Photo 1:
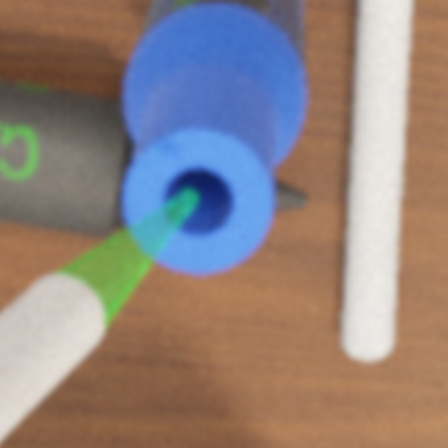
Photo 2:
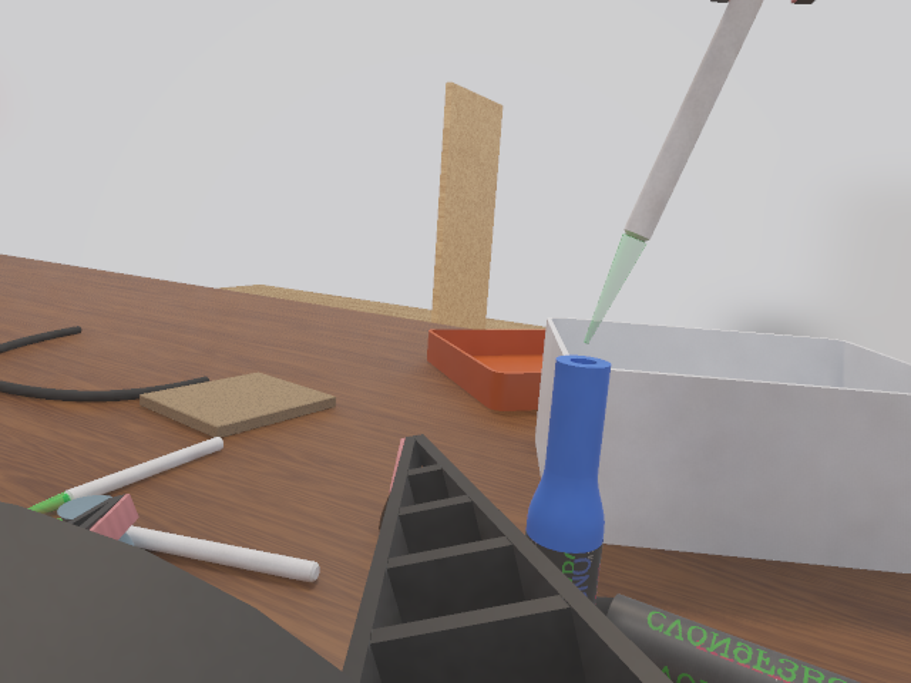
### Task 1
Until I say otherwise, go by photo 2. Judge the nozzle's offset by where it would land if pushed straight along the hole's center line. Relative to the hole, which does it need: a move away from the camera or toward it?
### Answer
away
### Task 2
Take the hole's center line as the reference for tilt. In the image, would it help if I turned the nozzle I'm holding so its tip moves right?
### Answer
Yes
